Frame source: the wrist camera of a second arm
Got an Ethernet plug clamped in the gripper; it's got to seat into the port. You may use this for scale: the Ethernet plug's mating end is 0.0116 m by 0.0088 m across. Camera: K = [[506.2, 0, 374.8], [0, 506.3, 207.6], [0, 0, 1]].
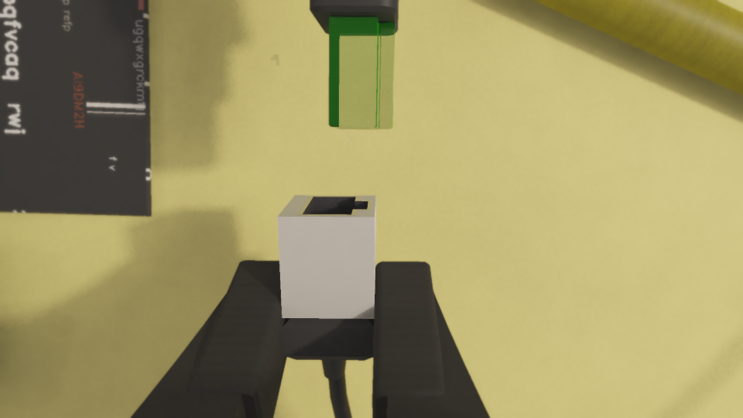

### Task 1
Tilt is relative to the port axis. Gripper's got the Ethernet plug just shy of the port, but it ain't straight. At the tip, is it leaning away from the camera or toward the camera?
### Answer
Toward
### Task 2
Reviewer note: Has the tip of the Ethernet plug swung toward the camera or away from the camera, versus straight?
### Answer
The tip has swung 6° toward the camera.
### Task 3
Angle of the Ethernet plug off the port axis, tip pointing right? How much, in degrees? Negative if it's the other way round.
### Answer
-1
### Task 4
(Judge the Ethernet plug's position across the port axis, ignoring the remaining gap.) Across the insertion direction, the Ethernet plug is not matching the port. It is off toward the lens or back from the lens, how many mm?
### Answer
Toward the lens, 1.8 mm.
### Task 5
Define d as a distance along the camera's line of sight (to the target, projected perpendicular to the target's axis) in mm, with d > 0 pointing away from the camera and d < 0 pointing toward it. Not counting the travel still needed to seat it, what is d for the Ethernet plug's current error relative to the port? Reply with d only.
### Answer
-1.8
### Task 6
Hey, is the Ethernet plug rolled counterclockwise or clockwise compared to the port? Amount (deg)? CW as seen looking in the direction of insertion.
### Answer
2 degrees clockwise
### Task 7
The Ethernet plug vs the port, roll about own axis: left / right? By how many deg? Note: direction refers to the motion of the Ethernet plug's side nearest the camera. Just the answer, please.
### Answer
2 degrees left
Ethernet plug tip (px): (355, 128)
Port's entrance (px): (331, 205)
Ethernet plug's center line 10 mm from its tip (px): (356, 60)
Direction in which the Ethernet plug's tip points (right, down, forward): [-0.02, 0.99, 0.13]
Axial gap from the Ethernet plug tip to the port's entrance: 12.2 mm
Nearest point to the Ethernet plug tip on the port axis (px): (329, 127)
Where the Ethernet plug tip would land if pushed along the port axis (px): (356, 207)
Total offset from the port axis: 4.4 mm
